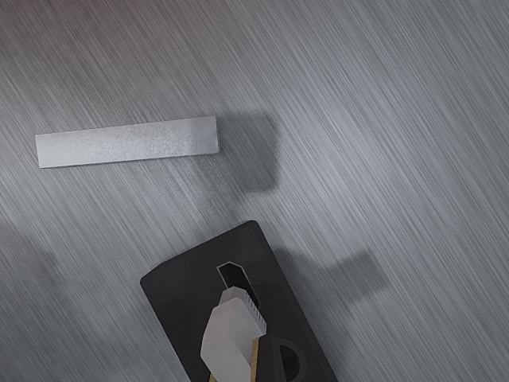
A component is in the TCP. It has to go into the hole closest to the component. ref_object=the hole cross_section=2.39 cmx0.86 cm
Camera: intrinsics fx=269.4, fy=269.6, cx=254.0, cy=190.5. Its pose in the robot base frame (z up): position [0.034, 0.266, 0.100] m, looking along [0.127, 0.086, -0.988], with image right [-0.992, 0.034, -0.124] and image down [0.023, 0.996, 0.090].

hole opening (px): (240, 289)
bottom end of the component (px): (247, 310)
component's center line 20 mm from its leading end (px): (240, 350)
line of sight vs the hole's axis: 27.2°
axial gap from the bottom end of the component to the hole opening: 0.40 cm
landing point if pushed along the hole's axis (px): (248, 305)
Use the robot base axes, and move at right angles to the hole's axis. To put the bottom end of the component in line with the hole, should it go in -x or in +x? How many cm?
0.30 cm +x
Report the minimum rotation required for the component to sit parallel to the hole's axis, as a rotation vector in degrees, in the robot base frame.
[6, 3, 0]
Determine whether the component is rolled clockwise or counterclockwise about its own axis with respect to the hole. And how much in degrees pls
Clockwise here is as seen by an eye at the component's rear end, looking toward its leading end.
2.3° counterclockwise
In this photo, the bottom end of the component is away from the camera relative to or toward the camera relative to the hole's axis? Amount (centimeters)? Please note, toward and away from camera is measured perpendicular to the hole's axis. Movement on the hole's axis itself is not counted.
0.51 cm away
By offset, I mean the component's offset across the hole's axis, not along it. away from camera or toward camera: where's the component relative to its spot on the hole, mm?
away from camera, 5.1 mm
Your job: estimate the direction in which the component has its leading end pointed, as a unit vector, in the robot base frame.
[0.05, -0.10, -0.99]
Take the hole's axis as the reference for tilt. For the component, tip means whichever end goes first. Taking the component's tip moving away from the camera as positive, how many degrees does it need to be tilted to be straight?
4.8°
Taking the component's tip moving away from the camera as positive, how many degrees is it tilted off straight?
-4.8°
